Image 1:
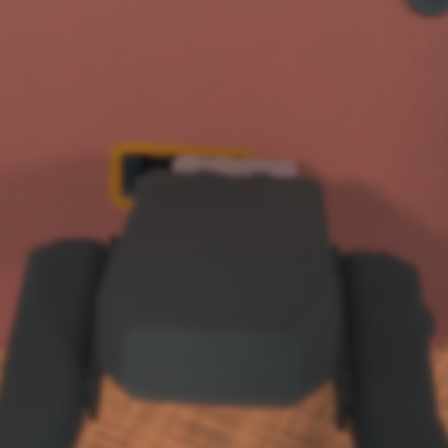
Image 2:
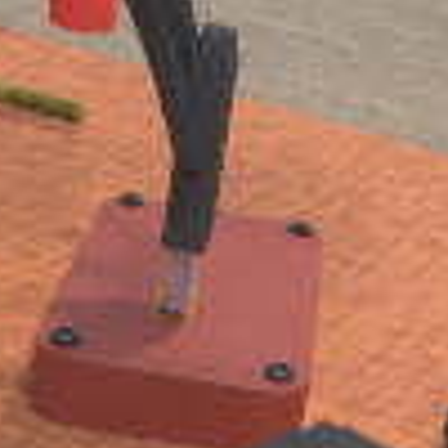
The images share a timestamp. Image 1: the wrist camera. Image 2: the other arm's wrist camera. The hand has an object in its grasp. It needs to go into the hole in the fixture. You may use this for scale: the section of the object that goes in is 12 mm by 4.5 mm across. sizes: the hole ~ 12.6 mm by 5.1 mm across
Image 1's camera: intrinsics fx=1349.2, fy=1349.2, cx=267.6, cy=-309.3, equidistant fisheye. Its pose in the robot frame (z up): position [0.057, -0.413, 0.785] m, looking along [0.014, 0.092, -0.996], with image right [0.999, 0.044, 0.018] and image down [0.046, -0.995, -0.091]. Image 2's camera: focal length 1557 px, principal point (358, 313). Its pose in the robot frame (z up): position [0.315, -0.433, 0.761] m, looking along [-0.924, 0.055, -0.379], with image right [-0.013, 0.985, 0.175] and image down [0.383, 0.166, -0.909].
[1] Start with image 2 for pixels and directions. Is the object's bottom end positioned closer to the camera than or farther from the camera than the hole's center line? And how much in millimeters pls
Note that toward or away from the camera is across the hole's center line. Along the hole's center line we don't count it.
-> closer, 5.5 mm

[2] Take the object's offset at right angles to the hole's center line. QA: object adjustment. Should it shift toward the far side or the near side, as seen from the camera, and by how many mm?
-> Far side, 5.5 mm

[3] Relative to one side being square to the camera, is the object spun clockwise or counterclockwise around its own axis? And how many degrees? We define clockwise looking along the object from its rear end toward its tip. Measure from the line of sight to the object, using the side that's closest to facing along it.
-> Can't tell exactly from this view: probably between 12° clockwise and 20° counterclockwise. A closer look or another angle would help.
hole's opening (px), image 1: (181, 178)
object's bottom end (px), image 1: (235, 179)
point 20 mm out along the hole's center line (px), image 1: (171, 237)
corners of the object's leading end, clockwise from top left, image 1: (176, 155), (296, 160), (294, 203), (174, 197)
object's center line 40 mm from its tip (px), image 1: (218, 321)
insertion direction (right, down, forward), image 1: [-0.02, 0.09, 1.00]
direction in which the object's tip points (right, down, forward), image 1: [0.01, 0.10, 1.00]
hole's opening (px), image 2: (174, 302)
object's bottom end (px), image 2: (178, 300)
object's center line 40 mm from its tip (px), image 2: (210, 83)
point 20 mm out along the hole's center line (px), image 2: (189, 199)
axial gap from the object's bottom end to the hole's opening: 2.8 mm
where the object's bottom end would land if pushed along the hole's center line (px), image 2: (176, 314)
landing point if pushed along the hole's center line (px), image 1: (235, 172)

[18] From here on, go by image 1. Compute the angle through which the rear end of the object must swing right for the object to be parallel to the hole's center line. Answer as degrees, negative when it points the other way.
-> +1
